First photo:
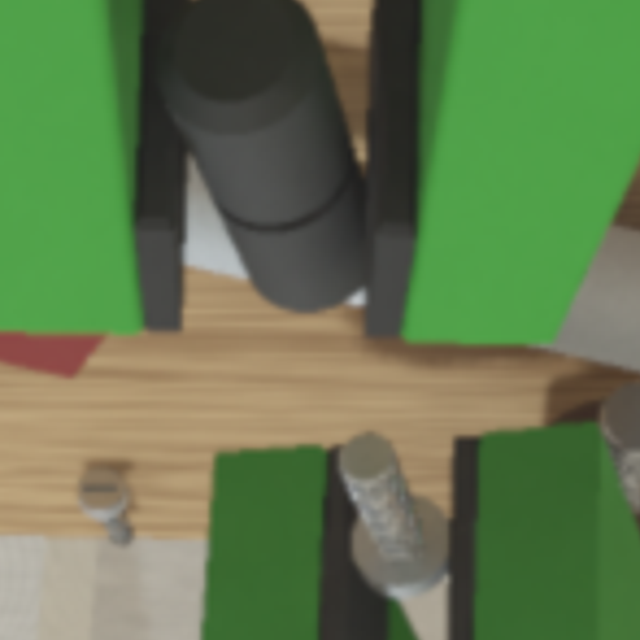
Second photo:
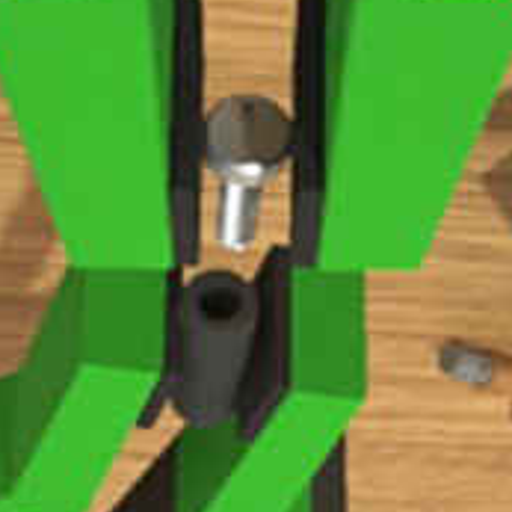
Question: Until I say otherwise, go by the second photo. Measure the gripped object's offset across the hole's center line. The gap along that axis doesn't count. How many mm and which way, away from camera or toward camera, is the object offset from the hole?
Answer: 5.4 mm toward the camera.
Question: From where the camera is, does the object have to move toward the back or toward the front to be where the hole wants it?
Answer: back
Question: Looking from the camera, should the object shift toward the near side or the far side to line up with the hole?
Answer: Far side
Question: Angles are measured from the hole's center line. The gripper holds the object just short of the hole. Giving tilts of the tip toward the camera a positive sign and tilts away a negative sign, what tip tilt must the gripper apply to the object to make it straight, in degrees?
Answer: +5°
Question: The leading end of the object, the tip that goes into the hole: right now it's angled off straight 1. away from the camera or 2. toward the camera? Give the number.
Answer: 1
